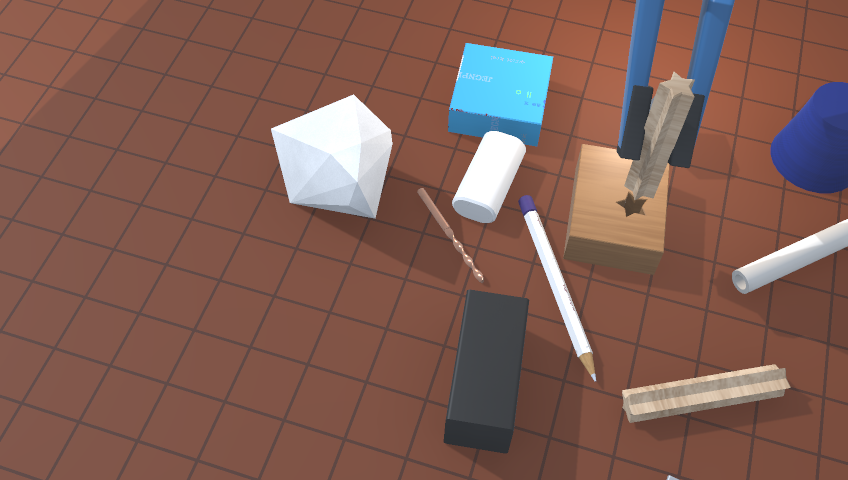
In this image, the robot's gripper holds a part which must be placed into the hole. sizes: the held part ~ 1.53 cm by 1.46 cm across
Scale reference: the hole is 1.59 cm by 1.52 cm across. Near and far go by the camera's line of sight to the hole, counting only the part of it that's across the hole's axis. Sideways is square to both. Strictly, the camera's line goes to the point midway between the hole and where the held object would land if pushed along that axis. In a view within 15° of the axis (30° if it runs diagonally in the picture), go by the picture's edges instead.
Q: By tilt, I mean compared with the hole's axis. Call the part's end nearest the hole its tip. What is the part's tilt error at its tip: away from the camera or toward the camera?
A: The tip is off by 2° away from the camera.
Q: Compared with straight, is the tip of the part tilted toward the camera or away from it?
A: The tip is tilted 2° away from the camera.
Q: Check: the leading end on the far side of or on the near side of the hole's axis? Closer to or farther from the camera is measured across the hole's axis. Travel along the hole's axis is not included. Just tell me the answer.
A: Near side
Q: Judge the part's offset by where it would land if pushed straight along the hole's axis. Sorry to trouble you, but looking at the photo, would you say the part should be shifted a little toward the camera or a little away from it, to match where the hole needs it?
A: away
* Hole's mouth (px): (632, 205)
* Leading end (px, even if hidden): (640, 189)
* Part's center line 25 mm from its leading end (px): (651, 159)
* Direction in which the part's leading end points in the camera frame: [0.00, 0.51, 0.86]
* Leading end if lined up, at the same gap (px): (642, 177)
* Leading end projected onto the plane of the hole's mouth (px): (630, 216)
